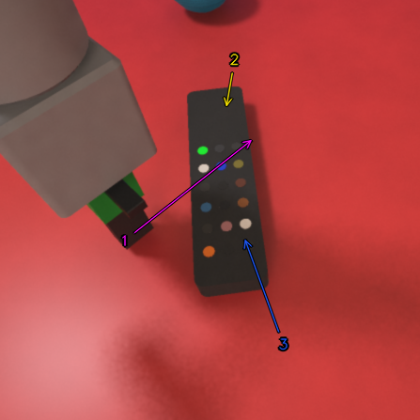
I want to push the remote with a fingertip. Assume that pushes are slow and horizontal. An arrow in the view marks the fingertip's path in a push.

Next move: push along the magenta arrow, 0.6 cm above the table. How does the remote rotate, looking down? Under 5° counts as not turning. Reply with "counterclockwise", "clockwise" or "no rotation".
clockwise

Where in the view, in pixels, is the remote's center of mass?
(223, 178)

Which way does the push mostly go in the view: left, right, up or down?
right

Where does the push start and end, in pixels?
From (134, 232) to (250, 140)
